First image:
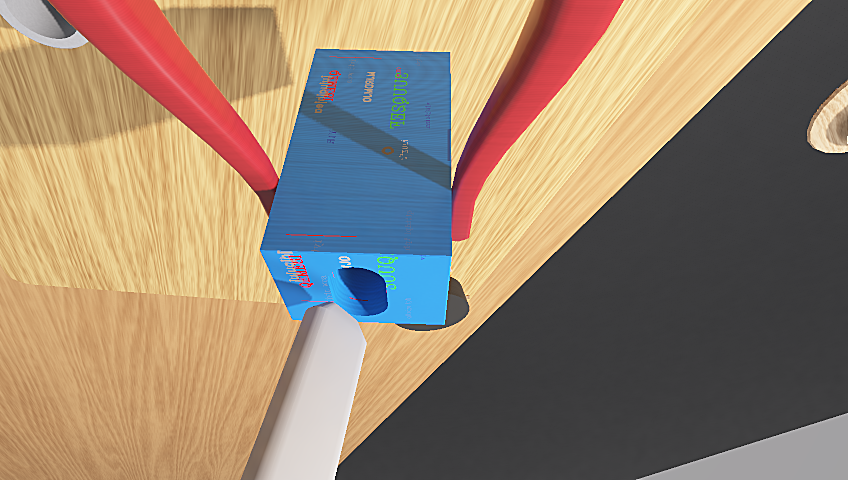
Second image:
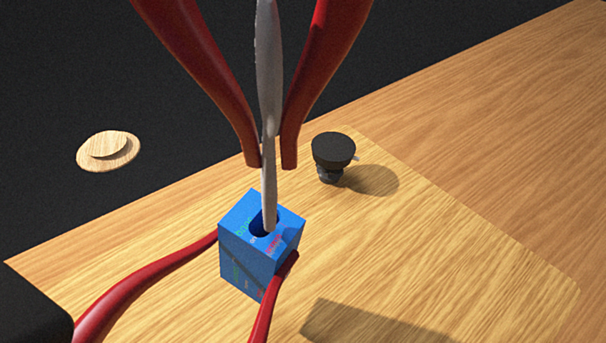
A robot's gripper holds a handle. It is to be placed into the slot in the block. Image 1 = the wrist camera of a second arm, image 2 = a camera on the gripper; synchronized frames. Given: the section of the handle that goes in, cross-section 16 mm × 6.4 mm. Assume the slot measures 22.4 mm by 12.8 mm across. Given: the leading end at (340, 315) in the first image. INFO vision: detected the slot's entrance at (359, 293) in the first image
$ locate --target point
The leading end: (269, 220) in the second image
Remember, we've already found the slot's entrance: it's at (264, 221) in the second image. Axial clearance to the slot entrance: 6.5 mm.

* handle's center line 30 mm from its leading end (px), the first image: (300, 447)
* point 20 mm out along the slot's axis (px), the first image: (348, 378)
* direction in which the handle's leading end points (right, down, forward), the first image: [0.10, -0.63, 0.77]
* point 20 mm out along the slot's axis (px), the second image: (267, 200)
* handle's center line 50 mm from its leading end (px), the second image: (268, 182)
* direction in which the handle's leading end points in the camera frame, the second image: [-0.09, 0.44, 0.90]
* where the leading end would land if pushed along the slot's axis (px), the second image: (268, 226)
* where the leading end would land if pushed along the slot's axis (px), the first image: (344, 289)
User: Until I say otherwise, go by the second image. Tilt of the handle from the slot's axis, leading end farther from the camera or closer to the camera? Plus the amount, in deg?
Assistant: farther, 15°
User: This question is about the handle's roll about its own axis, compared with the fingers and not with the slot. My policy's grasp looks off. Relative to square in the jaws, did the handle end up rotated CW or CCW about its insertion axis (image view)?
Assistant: CCW
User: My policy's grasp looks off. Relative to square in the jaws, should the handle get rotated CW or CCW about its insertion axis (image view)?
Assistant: CW
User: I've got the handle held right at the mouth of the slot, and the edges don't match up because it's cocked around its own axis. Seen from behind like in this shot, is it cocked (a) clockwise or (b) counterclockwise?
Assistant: b
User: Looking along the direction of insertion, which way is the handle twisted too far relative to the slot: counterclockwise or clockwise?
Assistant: counterclockwise
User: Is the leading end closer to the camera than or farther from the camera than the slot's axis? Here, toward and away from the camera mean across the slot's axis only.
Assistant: closer
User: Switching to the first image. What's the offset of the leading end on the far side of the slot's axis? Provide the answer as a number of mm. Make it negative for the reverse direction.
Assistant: -1.0
